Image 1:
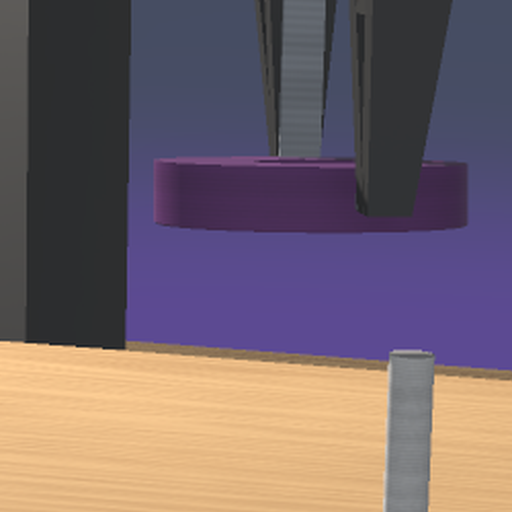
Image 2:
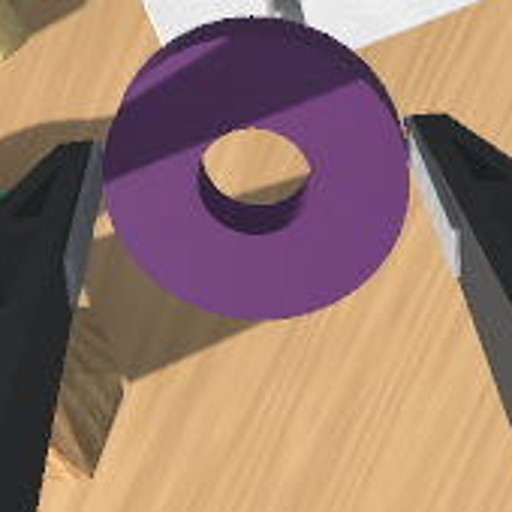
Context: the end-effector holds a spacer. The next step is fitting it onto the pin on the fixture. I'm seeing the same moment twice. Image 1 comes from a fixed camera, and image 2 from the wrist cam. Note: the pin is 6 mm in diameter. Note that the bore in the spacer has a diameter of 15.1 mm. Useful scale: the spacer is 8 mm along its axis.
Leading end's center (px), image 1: (312, 224)
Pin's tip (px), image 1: (412, 354)
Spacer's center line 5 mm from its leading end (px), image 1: (312, 185)
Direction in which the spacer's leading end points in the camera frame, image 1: [-0.02, 0.99, 0.14]
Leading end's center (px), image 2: (257, 154)
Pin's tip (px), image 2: (286, 28)
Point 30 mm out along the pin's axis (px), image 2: (302, 105)
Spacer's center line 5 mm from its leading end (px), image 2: (255, 171)
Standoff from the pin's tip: 1.62 cm
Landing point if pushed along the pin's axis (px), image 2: (253, 109)
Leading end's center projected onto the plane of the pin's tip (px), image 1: (308, 346)

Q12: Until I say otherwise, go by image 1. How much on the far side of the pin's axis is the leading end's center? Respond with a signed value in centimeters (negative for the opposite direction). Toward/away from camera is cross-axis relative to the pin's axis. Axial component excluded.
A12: 0.25

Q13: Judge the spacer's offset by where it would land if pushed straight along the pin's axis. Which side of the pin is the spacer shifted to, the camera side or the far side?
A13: The far side, 2.5 mm.

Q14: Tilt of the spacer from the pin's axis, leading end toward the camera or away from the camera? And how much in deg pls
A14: Toward, 5 deg

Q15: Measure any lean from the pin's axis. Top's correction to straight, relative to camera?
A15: 5° toward the camera.

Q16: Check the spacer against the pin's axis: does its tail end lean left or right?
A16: Left

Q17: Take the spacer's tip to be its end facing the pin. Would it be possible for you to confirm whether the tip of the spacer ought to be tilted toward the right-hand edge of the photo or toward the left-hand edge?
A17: It ought to be tilted toward the left-hand edge.

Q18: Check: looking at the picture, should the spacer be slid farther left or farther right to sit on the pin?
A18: Farther right
